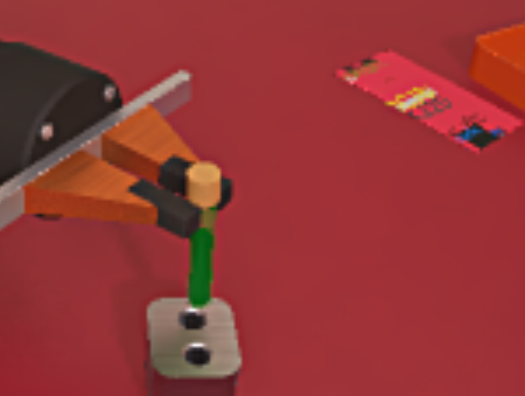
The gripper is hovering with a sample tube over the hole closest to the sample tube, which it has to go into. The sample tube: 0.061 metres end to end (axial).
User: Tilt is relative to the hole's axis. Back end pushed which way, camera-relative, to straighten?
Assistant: Away from the camera.

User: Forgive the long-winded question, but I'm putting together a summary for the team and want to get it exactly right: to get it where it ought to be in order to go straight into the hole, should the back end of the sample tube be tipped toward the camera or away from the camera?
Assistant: Away

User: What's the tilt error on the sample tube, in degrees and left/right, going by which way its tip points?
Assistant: 3° right

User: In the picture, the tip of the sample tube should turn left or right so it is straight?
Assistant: left
